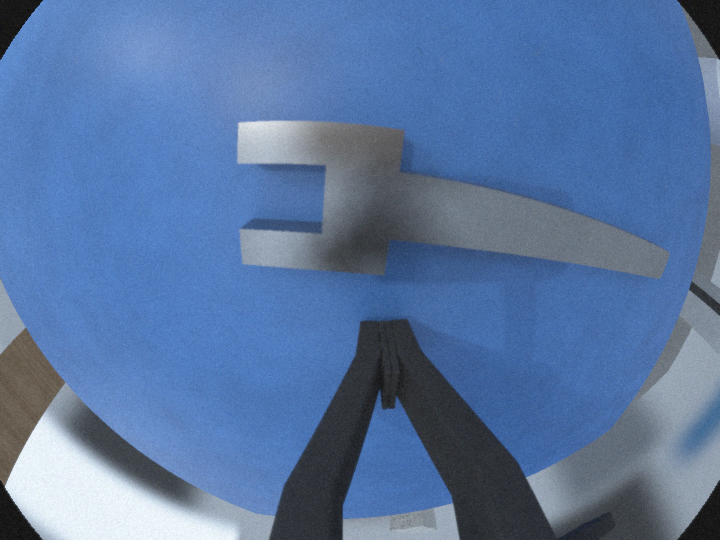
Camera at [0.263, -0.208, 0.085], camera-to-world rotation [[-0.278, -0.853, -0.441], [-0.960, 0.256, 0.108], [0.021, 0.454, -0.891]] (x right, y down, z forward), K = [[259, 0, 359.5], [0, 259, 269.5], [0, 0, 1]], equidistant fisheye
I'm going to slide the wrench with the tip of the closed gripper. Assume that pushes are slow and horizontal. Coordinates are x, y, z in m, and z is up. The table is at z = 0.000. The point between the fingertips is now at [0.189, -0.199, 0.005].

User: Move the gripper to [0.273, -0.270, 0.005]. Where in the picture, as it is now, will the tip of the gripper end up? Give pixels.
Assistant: [523, 91]

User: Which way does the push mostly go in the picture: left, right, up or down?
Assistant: up

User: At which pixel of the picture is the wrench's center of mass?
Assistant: [547, 229]

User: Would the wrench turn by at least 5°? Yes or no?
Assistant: Yes
